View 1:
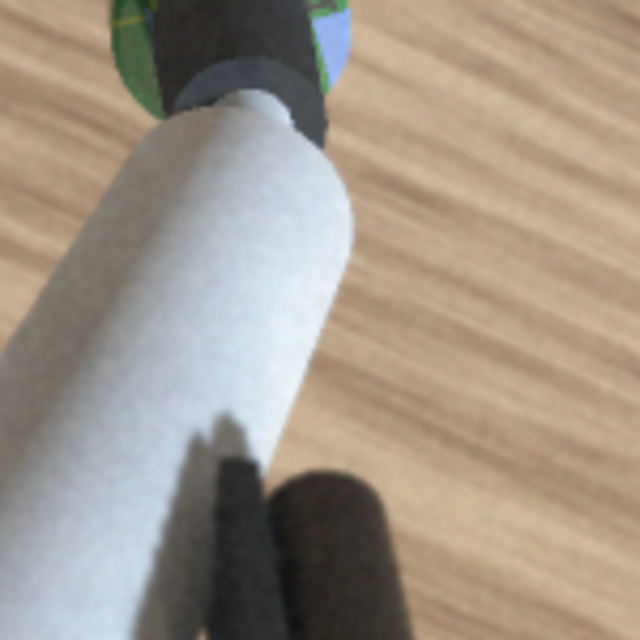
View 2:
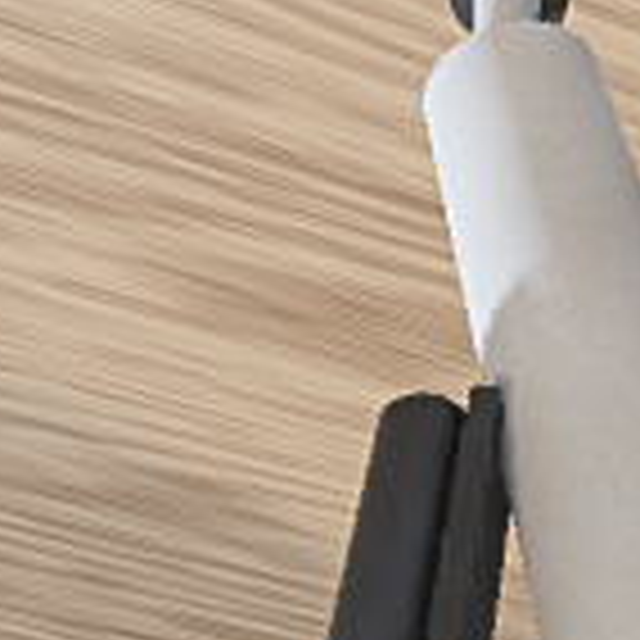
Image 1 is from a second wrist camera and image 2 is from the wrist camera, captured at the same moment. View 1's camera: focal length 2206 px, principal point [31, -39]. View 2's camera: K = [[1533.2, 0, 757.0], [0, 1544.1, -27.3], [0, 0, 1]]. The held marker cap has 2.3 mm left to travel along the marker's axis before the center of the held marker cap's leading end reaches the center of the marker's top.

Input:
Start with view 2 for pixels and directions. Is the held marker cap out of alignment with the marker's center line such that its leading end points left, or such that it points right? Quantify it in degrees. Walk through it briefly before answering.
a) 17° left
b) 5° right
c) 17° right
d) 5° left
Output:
Leading end at [513, 91]
30 mm back along its center line: [591, 357]
If it were straight, that would be at [462, 366]
The difference has a component of 124.9 px right
At about 14.25 px/mm, that's 124.9 / 14.25 = 8.8 mm
Its rear end leans asin(8.8 / 30) = 17° that way, so its leading end points left
So: a

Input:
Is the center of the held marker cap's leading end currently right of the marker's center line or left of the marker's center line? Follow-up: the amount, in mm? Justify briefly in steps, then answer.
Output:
Leading end at [513, 91], marker at [493, 71]
Gap along the axis ≈ 2.3 mm
Pushed straight on, it lands at [516, 74]
Its miss has a component of 23.0 px right
Scale that way ≈ 11.6 px/mm
Offset = 23.0 / 11.6 = 2.0 mm
So: 2.0 mm right
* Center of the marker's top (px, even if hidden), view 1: [261, 202]
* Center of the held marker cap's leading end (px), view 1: [233, 215]
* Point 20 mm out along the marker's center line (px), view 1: [291, 372]
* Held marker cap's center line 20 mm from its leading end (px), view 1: [152, 373]
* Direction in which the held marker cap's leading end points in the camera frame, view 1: [0.30, -0.33, 0.89]
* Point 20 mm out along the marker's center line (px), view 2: [459, 236]
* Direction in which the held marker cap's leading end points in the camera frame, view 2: [-0.31, -0.57, 0.77]
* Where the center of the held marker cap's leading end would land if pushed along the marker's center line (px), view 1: [230, 198]

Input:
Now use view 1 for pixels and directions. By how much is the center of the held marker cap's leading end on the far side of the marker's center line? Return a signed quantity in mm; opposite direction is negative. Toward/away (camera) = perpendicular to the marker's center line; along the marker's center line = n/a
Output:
-0.6
